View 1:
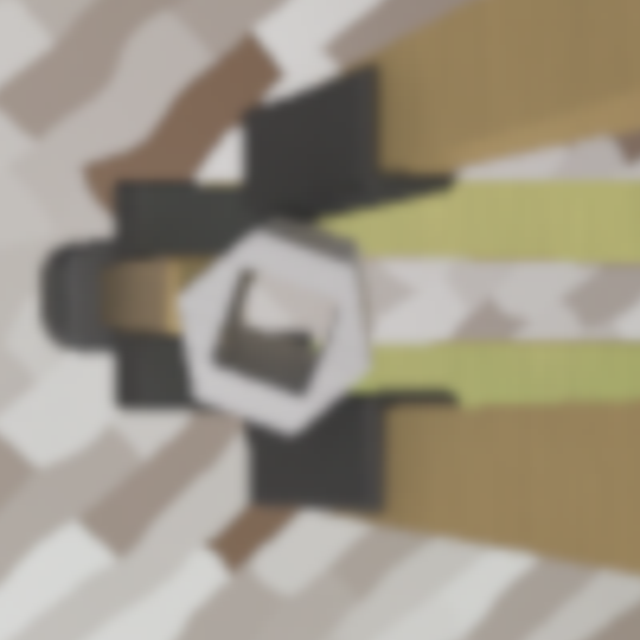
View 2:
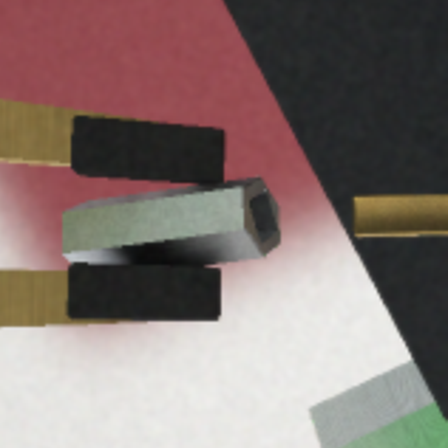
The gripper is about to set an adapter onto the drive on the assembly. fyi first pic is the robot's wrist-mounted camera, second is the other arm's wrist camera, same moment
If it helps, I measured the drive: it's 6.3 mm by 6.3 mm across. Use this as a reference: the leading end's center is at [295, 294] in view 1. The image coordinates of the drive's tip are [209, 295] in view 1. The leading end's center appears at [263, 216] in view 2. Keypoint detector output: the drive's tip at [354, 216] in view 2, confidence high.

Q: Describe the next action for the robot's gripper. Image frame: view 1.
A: Tilt the adapter's back end 16° right and 5° toward the top of the picture, pivoting on its leading end. Roll it 19° counterclockwise, as seen from its back end. Shift the adapter 4.2 mm left. Then guide it straight on.
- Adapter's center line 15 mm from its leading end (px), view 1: [285, 312]
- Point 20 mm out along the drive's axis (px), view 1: [262, 294]
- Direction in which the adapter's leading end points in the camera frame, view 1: [0.00, -0.19, 0.98]
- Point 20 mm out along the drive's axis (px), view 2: [221, 219]
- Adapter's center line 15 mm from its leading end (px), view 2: [170, 229]
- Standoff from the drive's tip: 13.0 mm
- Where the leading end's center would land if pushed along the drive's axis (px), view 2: [352, 214]
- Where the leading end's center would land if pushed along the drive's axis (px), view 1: [258, 295]
